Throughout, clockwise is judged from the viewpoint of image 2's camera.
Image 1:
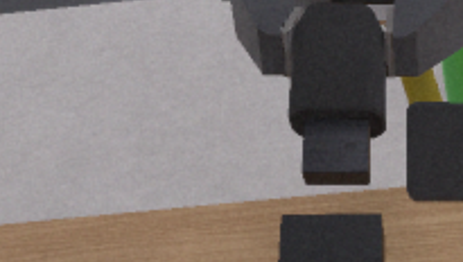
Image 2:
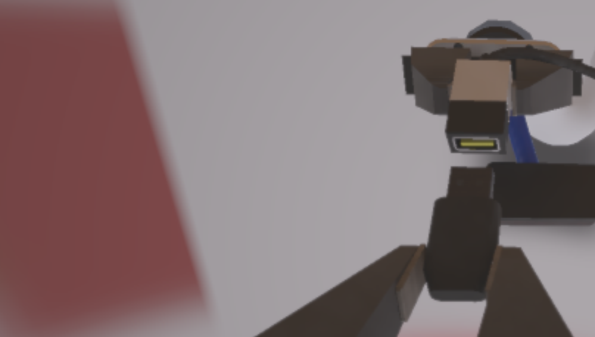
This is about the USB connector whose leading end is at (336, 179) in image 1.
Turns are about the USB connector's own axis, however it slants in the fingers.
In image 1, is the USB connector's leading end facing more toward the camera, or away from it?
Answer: toward
